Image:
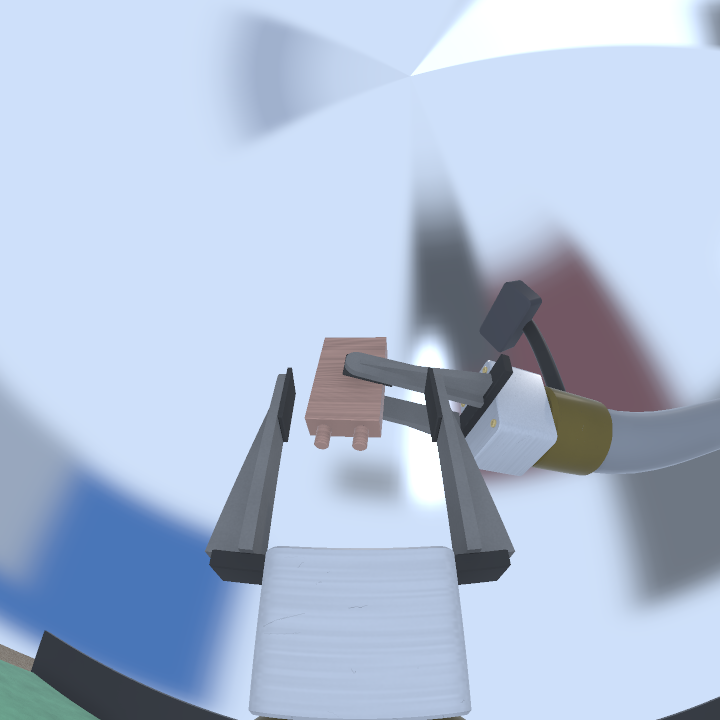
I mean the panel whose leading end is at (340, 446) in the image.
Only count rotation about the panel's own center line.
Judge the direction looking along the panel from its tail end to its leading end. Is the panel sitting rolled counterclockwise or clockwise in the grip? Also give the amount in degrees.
clockwise, 19 deg
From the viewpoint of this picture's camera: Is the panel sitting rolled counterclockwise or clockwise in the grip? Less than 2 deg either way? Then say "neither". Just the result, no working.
counterclockwise
